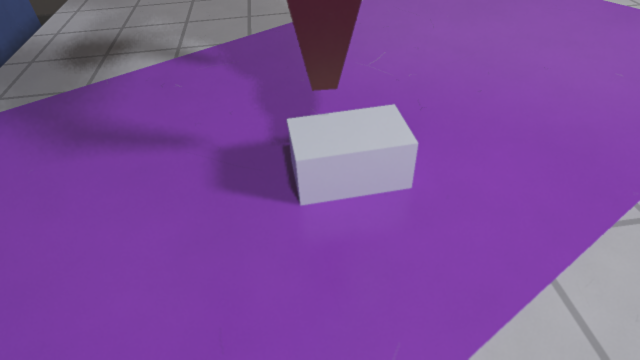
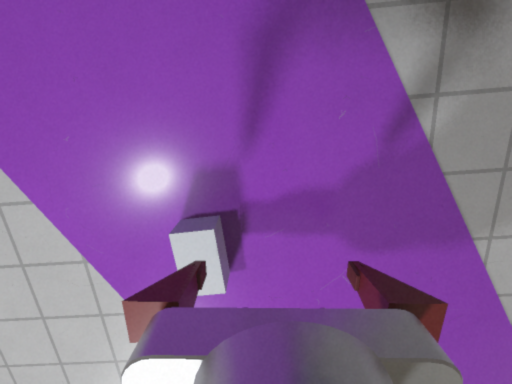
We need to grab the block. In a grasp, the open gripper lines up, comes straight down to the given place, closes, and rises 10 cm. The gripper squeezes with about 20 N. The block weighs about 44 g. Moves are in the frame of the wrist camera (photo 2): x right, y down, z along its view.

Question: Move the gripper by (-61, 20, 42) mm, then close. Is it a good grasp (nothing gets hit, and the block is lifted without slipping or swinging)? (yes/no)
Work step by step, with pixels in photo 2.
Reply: Open fingertips: (143, 276) and (253, 276)
Their height above the table: 13 mm
Way in: clear.
The fingers overlap it by 14 mm from their tips.
Width at the pads: 32 mm
Once gripped, the pads press on it head-on.
Weight: about 44 g
Center of mass: (202, 255), 21 mm horizontally from the middle of where it's gripped
The pads can hold that.
Answer: yes
